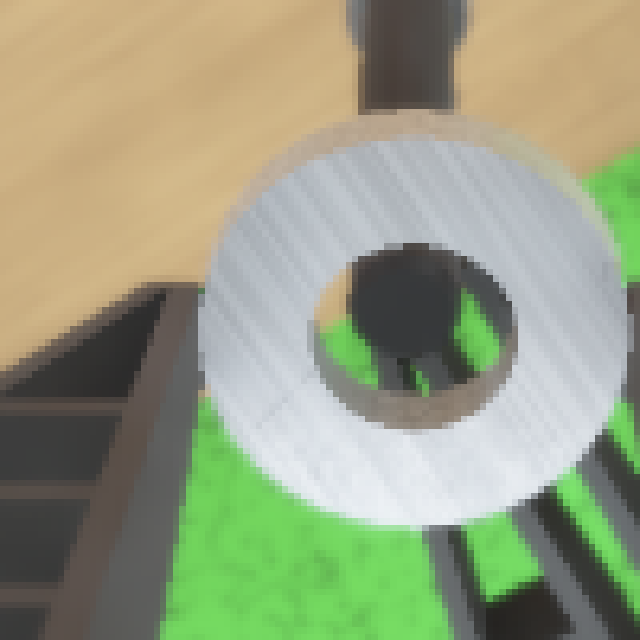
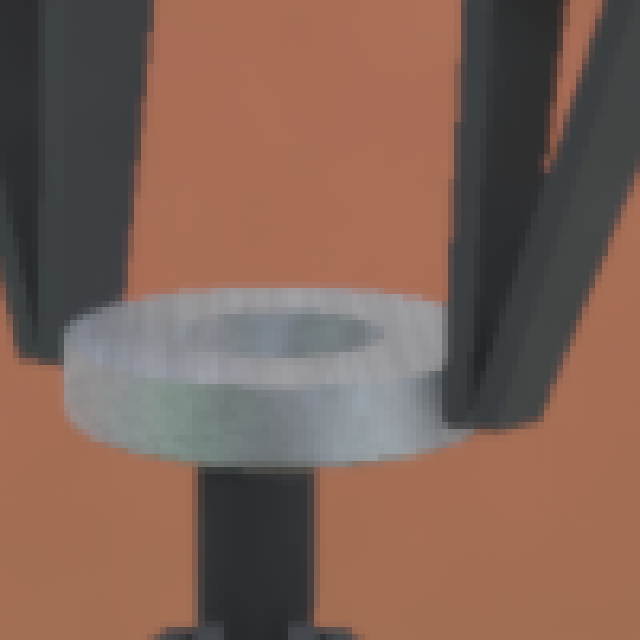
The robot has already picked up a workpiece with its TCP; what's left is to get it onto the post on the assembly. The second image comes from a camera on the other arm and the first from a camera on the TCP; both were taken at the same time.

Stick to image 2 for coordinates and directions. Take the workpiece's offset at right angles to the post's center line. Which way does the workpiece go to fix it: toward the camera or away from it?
Toward the camera, 1.1 mm.

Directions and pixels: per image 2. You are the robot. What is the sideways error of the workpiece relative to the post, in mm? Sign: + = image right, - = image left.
+1.3 mm

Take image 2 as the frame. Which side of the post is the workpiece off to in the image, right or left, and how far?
Right, 1.3 mm

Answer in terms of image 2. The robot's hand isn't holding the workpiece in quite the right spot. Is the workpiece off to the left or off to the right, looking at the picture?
It's off to the right.
